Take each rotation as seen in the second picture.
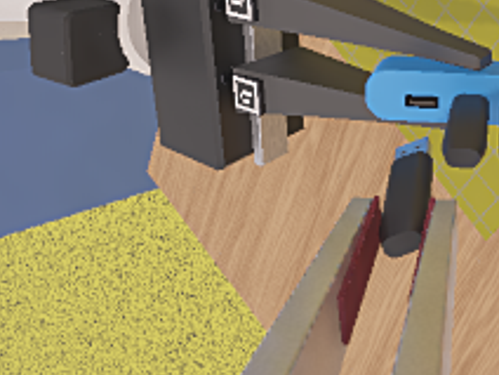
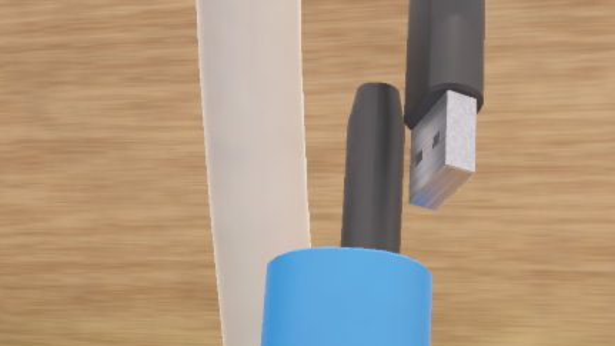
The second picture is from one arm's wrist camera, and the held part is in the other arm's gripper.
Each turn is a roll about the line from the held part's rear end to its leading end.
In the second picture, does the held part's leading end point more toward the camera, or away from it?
Toward
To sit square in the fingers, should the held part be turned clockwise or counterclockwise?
Counterclockwise
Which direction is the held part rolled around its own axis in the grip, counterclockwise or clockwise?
Clockwise
